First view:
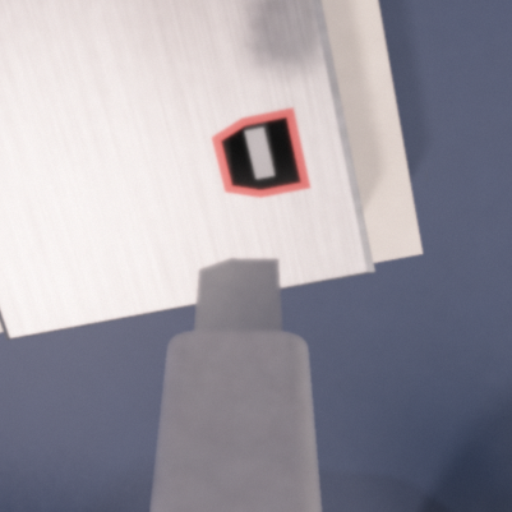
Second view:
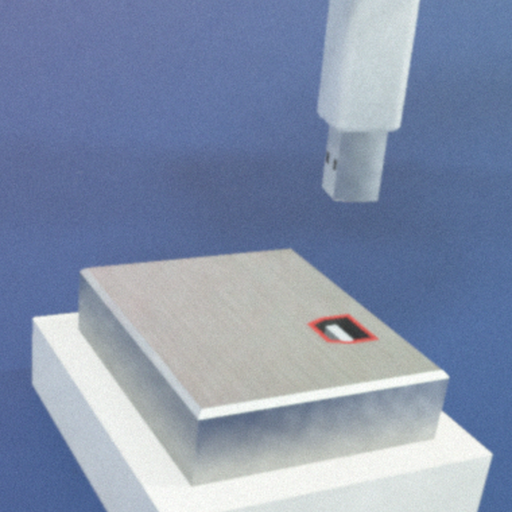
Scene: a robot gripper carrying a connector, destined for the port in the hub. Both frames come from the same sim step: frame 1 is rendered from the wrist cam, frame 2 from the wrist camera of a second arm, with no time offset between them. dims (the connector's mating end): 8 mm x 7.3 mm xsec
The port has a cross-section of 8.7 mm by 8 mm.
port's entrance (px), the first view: (260, 156)
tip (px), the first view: (239, 293)
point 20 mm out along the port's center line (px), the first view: (269, 251)
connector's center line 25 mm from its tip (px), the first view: (236, 502)
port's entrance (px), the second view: (340, 329)
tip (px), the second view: (348, 193)
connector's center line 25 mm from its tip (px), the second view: (368, 39)
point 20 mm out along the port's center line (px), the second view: (358, 225)
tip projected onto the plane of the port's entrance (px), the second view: (325, 332)
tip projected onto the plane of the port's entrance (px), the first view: (233, 163)
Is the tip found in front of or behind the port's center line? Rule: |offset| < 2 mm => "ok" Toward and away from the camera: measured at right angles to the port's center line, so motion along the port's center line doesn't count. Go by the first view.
ok
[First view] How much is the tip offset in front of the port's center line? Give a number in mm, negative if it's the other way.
-0.6
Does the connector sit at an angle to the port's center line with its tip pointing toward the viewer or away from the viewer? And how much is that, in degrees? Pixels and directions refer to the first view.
toward, 1°
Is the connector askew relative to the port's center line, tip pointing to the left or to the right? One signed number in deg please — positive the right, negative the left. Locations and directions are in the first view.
+2
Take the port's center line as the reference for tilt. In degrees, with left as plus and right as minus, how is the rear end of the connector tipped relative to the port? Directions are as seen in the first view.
+2°
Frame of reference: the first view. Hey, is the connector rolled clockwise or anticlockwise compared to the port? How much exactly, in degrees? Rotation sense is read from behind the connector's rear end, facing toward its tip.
clockwise, 11°
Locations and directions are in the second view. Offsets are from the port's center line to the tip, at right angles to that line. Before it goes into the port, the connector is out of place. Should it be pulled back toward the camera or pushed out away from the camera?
Pushed out
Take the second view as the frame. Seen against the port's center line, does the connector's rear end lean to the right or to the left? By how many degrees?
left, 2°
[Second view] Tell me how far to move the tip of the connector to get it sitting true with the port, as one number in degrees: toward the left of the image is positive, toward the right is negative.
2°
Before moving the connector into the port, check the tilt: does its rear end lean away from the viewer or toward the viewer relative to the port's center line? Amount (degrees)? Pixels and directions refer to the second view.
toward, 1°
